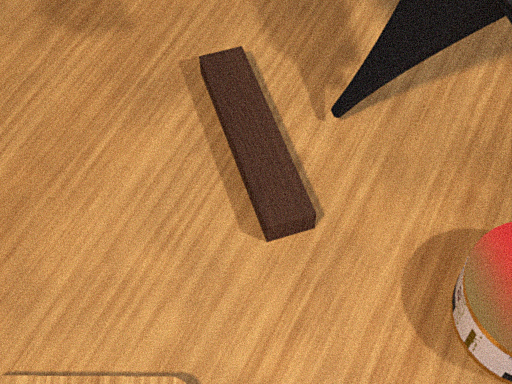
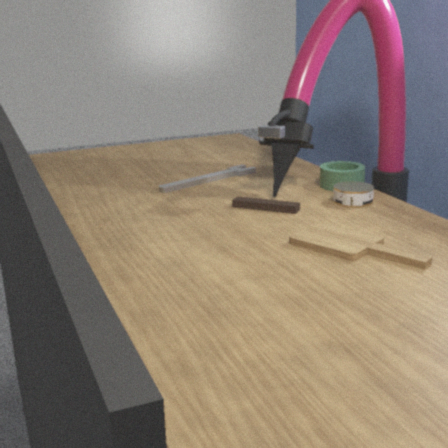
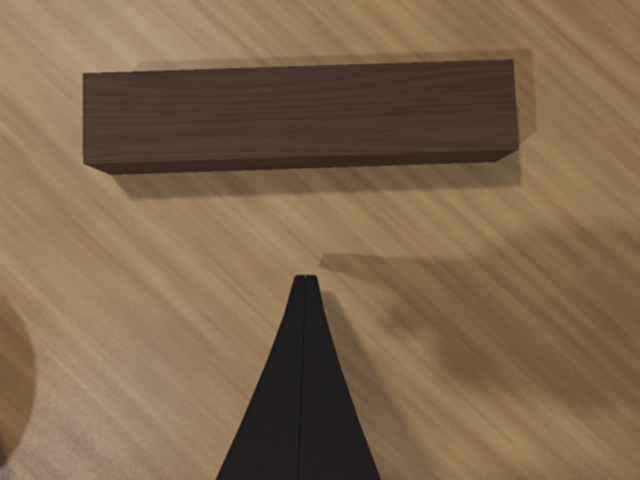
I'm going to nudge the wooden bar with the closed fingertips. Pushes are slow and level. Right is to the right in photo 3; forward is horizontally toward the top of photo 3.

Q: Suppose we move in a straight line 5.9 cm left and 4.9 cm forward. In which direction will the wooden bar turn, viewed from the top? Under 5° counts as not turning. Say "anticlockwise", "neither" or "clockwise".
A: clockwise
